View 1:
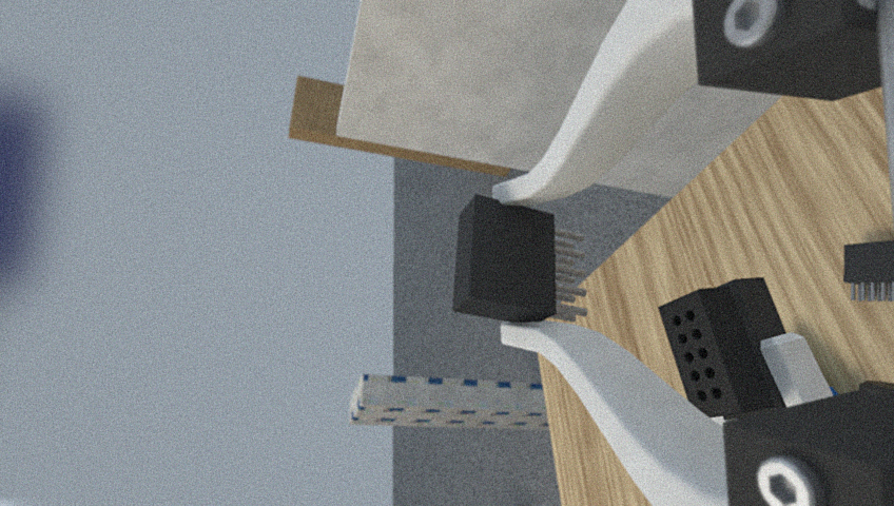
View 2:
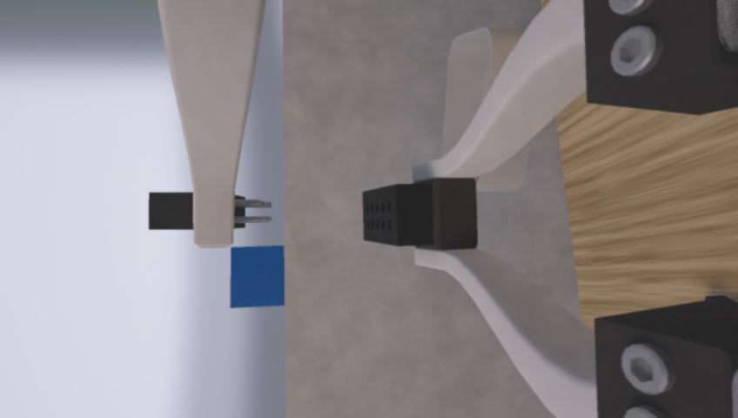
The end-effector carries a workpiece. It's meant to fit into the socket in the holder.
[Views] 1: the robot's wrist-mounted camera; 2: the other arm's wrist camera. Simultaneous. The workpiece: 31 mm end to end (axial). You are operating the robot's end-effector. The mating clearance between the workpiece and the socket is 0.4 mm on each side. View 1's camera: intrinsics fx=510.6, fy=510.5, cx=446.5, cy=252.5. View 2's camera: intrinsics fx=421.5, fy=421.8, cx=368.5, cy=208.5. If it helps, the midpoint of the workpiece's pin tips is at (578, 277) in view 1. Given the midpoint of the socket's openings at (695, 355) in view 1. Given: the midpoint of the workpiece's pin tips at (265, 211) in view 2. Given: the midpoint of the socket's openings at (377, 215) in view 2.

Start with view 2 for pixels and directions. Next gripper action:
Swing the workpiece's rear end 14° toward the camera, pivoting on its leading end. Move the workpiece 2.0 mm down in the image and 22.8 mm toward the camera. Then guide it straight in.

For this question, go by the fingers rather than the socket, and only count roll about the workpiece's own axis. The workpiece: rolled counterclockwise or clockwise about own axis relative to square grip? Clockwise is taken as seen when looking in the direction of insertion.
Counterclockwise
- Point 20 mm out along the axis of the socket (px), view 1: (634, 363)
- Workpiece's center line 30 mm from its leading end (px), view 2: (172, 211)
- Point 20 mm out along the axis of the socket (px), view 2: (310, 217)
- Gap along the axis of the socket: 31.2 mm
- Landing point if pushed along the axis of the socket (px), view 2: (357, 209)
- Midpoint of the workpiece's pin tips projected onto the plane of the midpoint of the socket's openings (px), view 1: (673, 271)

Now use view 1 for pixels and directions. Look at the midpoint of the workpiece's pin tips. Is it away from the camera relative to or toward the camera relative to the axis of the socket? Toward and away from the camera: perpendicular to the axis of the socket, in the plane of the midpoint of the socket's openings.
Away

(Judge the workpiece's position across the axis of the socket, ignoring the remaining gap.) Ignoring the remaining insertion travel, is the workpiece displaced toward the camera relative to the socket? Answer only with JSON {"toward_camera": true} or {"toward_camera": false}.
{"toward_camera": false}
